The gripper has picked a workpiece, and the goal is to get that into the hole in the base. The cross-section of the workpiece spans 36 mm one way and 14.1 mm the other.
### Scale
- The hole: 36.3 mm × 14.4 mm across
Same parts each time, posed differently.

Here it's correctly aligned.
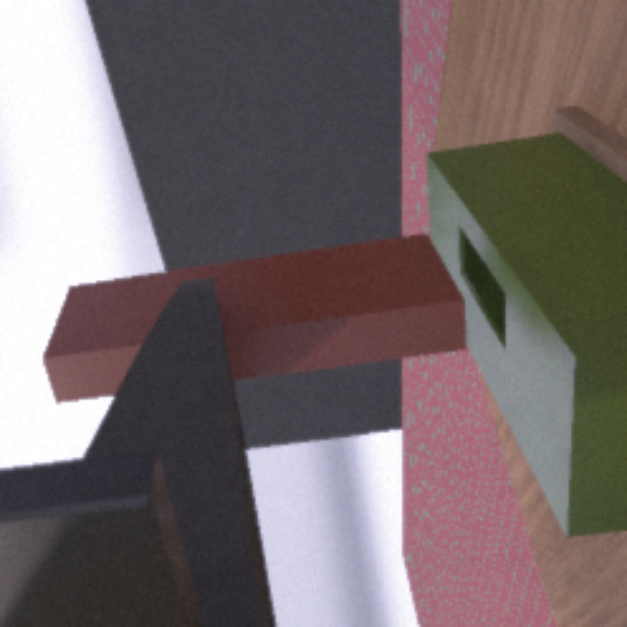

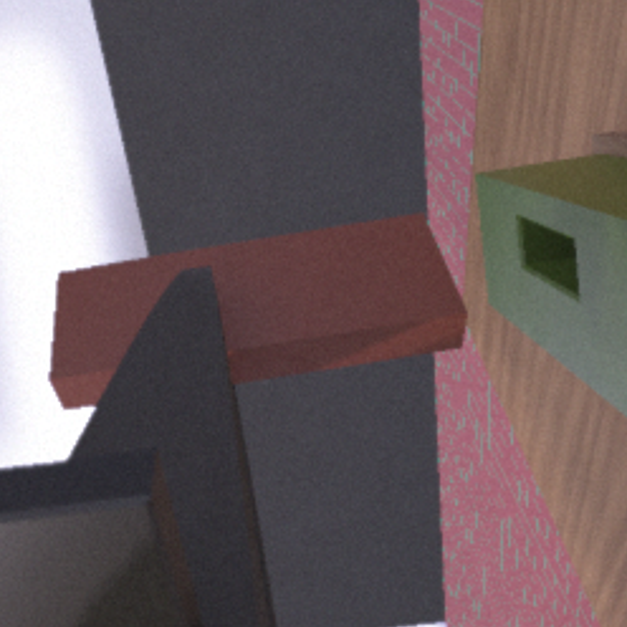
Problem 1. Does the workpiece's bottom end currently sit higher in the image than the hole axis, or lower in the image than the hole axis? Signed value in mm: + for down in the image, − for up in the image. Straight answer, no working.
2
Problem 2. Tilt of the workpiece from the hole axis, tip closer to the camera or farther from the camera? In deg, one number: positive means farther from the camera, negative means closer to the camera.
2.0
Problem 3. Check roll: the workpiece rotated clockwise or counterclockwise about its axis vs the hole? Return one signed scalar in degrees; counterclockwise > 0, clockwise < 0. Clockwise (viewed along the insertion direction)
-34.2
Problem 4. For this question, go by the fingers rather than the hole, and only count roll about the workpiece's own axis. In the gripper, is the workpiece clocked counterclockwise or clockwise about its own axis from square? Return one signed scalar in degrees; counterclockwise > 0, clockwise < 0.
-18.7
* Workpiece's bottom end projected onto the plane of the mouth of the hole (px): (549, 261)

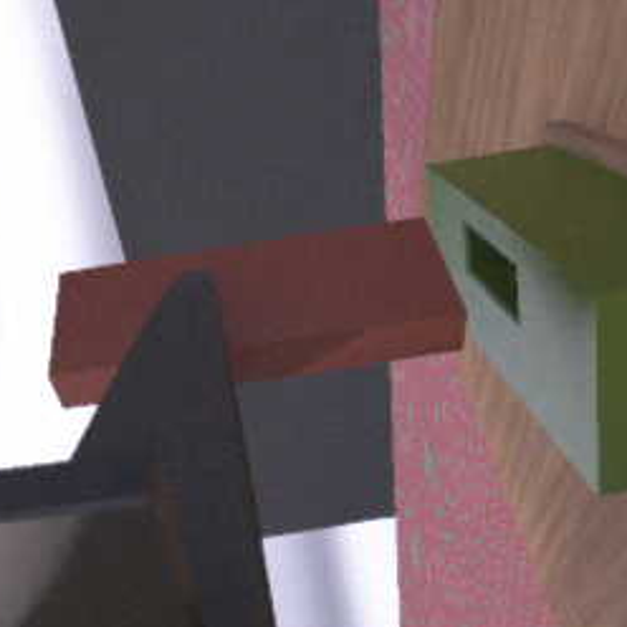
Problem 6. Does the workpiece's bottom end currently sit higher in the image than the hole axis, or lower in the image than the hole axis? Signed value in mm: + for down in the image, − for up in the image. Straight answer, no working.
1
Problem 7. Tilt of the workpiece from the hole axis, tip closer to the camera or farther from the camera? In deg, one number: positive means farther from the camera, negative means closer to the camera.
-0.2
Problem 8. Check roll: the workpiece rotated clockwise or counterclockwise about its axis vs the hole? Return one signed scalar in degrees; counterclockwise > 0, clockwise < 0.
-23.8
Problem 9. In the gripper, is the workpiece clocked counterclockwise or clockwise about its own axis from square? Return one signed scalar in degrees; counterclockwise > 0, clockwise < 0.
-16.4
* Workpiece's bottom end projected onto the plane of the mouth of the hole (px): (492, 271)

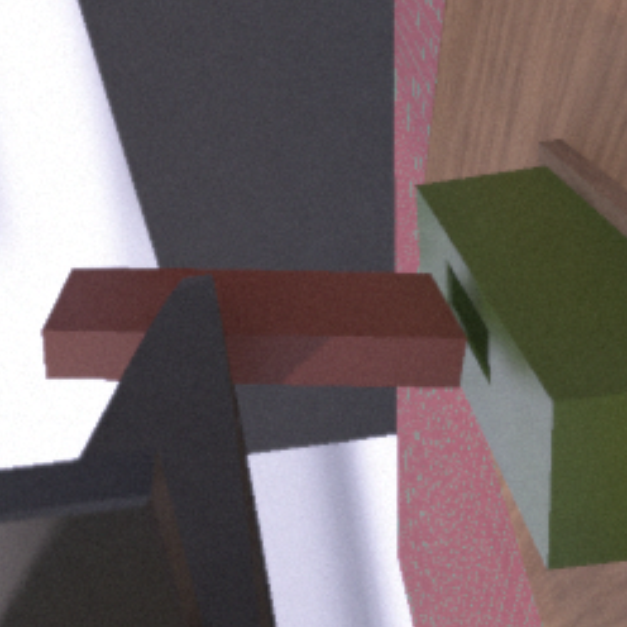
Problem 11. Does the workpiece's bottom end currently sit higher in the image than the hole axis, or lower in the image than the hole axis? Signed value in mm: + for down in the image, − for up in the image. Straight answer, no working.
2
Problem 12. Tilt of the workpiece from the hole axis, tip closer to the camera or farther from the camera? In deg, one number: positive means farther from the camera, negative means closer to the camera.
4.7
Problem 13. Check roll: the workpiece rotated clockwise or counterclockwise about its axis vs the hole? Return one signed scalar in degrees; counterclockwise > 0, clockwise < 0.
3.1
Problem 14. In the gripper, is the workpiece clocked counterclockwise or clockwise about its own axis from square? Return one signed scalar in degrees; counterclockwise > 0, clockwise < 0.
3.2
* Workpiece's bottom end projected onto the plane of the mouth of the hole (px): (469, 323)

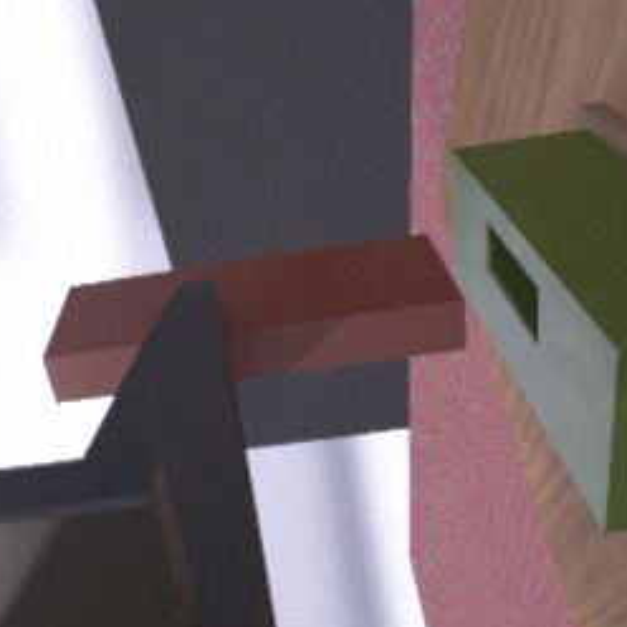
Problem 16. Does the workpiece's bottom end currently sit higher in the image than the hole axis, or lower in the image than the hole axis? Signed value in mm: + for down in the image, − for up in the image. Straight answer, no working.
0
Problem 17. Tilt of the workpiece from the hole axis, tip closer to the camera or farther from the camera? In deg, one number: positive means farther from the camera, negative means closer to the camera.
-0.1
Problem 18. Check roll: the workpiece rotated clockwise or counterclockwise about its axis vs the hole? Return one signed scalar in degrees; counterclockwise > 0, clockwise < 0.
0.0
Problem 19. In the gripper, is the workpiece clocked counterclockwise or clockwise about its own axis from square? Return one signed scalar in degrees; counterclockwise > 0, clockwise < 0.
0.0
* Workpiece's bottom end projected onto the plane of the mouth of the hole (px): (509, 278)

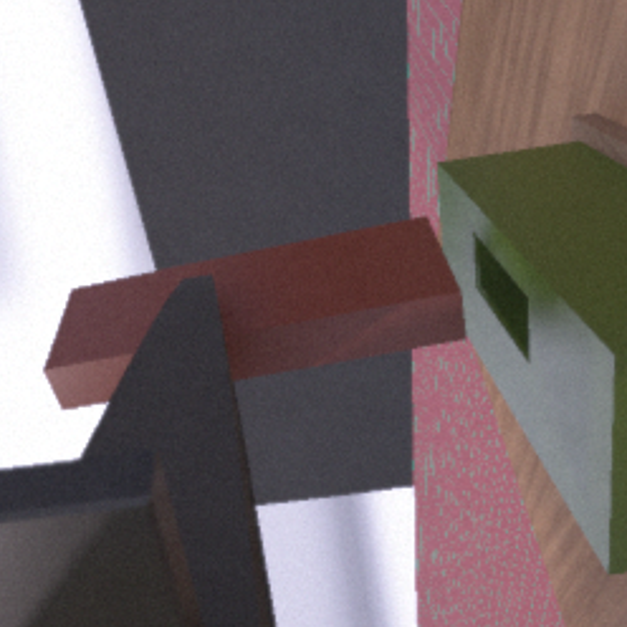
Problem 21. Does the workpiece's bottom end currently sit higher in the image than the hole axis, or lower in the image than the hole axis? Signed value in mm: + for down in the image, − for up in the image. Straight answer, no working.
-6
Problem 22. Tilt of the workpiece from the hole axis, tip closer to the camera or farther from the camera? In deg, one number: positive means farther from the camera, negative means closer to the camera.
-4.2
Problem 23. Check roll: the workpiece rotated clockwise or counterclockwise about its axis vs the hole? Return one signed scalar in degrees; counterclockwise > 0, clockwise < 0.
-8.5
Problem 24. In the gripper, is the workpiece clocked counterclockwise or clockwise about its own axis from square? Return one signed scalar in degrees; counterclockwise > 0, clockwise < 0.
-4.3
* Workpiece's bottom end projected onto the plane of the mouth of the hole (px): (481, 268)

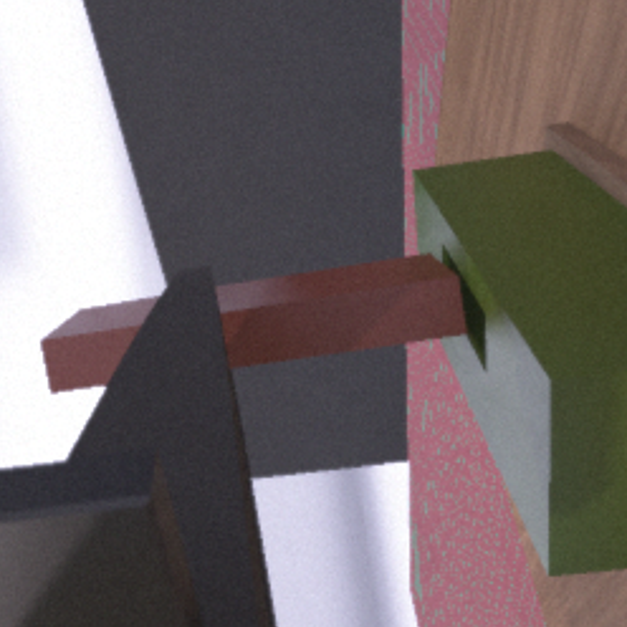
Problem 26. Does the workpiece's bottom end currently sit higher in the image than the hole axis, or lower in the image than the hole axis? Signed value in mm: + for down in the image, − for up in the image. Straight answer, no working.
-4
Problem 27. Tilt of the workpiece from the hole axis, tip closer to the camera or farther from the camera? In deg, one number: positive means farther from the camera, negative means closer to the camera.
-1.7
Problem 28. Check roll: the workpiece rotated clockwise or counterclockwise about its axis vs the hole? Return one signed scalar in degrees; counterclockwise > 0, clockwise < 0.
17.0
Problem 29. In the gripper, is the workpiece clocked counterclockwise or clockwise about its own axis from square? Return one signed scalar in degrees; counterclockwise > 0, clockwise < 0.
19.3
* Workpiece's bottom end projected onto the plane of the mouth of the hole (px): (454, 289)

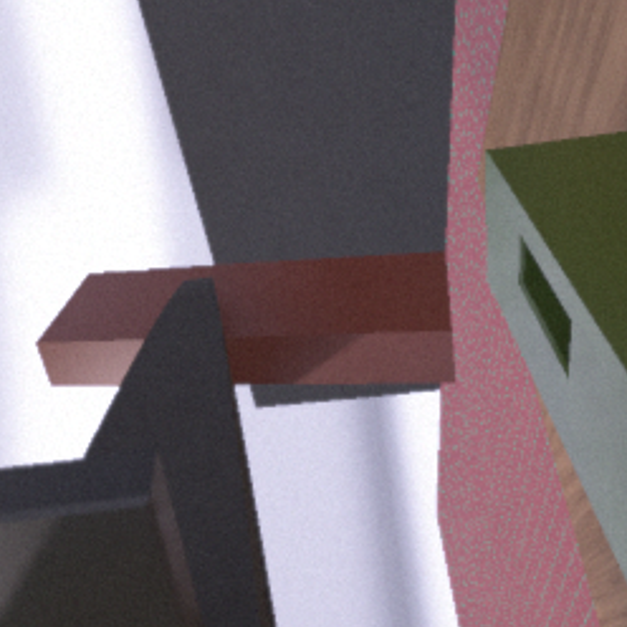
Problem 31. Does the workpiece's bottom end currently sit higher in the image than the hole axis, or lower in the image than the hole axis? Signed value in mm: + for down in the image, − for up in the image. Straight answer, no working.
0
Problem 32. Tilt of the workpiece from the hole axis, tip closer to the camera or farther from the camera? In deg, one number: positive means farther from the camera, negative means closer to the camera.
-8.2
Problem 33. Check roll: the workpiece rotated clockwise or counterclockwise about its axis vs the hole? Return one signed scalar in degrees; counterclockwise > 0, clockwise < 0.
3.6
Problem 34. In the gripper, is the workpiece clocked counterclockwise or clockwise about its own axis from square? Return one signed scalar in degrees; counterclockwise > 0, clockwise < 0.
-0.2
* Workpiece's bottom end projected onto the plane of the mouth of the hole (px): (546, 302)
